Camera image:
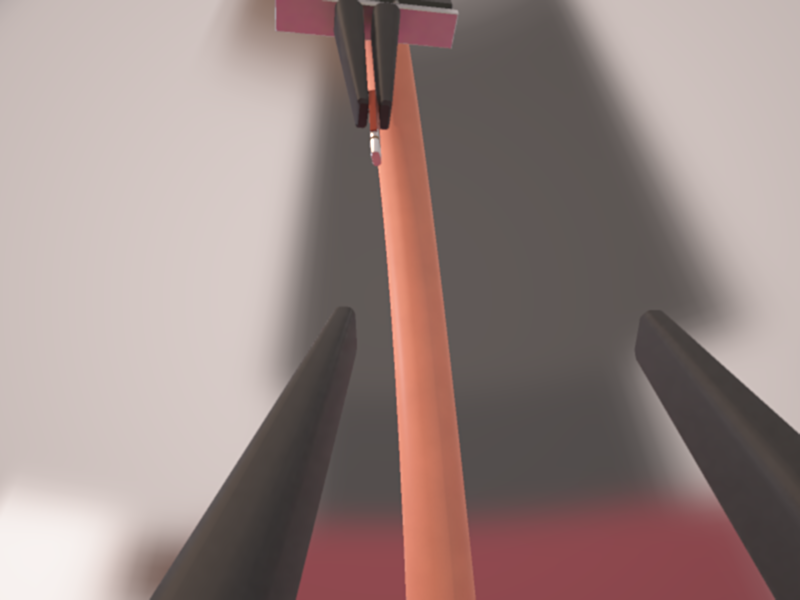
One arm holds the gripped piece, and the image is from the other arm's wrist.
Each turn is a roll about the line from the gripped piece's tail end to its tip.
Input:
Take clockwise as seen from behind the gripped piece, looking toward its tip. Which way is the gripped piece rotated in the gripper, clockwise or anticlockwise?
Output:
clockwise

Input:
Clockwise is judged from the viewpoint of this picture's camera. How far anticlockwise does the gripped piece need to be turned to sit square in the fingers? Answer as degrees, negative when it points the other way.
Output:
-17

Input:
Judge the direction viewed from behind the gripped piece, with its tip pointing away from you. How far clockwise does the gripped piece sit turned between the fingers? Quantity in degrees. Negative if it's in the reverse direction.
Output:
+17
